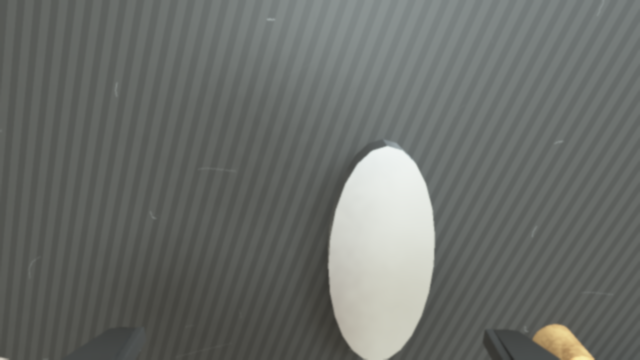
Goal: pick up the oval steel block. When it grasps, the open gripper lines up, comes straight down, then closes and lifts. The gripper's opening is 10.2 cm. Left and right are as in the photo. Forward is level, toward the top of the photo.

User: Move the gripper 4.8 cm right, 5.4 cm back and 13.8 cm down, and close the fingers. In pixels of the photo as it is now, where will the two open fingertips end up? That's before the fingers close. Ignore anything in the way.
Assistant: (312, 253) and (460, 254)

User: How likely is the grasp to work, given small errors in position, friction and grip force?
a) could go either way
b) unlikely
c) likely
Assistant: c
